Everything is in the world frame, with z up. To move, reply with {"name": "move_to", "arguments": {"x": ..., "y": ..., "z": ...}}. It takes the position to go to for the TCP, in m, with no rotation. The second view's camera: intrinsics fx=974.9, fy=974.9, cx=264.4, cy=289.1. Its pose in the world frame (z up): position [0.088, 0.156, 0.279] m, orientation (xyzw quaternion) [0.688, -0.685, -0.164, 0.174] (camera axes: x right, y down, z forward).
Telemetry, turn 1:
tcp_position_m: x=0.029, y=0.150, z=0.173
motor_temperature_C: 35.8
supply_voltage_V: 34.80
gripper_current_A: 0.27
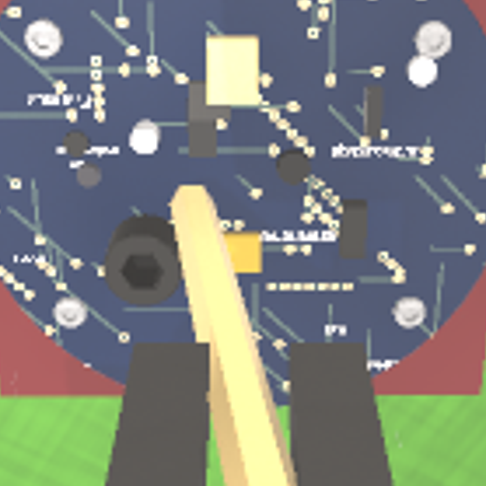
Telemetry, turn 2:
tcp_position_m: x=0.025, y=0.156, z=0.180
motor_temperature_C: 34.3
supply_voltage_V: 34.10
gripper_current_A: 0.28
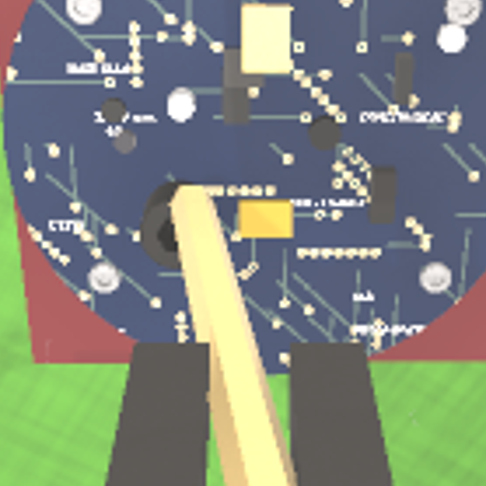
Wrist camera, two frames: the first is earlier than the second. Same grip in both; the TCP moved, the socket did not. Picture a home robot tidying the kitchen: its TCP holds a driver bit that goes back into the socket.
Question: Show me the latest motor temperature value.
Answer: 34.3 C

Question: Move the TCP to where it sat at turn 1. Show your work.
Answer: Now at x=0.025, y=0.156, z=0.180
Move by x=0.004, y=-0.006, z=-0.007
x: 0.025 + 0.004 = 0.029
y: 0.156 - 0.006 = 0.150
z: 0.180 - 0.007 = 0.173
Answer: {"name": "move_to", "arguments": {"x": 0.029, "y": 0.150, "z": 0.173}}

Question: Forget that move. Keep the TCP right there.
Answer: {"name": "move_to", "arguments": {"x": 0.025, "y": 0.156, "z": 0.180}}
